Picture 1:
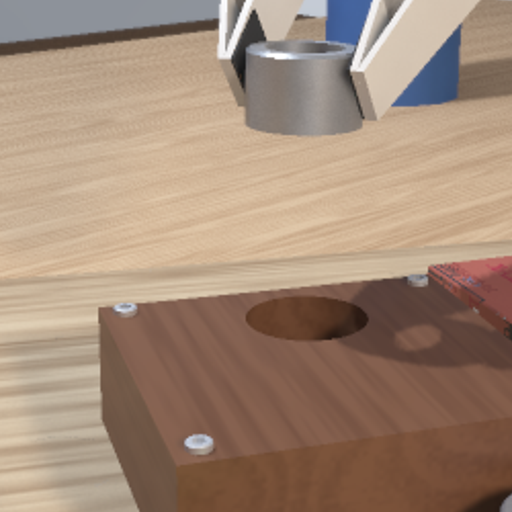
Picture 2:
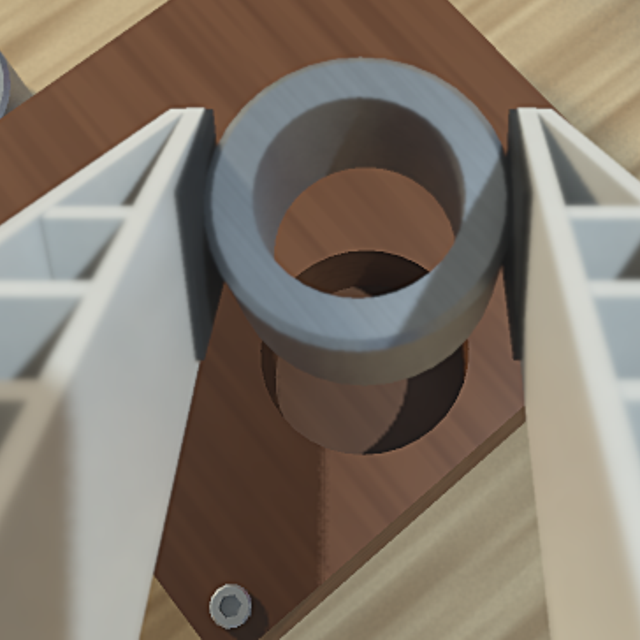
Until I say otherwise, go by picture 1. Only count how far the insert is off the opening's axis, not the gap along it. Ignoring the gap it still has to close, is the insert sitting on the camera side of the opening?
No

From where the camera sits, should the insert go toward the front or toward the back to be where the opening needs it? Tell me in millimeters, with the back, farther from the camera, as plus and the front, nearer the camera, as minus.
-2 mm

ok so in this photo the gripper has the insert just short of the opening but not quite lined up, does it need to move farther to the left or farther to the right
farther to the right

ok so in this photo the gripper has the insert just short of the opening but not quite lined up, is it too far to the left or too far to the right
too far to the left

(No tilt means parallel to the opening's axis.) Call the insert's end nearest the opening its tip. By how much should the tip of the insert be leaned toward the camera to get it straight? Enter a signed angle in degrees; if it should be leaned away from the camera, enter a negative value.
-1.6°
